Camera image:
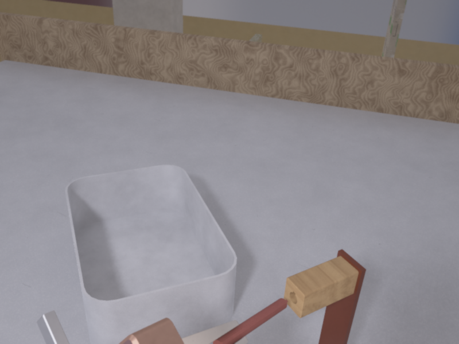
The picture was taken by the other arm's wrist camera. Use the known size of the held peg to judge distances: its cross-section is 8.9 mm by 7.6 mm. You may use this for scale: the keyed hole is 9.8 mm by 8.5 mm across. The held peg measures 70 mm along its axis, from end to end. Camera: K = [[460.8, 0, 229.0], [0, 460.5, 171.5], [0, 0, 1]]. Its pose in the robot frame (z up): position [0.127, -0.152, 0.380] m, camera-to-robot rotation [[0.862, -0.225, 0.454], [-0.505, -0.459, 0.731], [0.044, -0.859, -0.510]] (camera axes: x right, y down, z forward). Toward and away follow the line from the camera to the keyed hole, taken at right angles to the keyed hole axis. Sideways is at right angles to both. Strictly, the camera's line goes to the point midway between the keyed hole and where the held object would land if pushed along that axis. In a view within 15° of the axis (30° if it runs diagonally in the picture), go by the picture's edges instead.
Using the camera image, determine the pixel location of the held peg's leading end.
(282, 303)

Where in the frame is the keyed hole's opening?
(293, 297)

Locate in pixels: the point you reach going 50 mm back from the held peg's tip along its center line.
(239, 332)

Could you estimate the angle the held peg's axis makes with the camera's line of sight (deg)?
40°

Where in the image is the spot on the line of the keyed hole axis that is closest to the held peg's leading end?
(282, 302)

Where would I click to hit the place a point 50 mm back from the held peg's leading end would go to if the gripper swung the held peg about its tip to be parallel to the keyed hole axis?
(219, 330)

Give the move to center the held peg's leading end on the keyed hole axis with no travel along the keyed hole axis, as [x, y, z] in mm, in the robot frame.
[0.0, 0.0, 0.8]

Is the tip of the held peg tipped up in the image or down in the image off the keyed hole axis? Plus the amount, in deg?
up, 6°

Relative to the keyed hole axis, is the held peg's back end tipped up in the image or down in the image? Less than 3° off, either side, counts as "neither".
down

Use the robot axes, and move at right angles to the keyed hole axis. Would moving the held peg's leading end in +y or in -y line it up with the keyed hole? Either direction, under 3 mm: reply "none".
none

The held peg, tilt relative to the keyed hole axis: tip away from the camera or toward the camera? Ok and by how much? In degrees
away, 23°

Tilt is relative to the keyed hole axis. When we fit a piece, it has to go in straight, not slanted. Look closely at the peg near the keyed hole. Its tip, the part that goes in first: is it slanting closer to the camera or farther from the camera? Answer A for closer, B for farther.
B

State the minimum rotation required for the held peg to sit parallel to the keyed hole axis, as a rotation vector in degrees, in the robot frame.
[0, -15, -18]

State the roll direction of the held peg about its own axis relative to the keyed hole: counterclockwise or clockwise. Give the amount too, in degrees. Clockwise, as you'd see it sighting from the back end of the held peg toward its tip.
Hard to tell from this view: somewhere between 43° clockwise and 7° clockwise. A closer look or another angle would help.
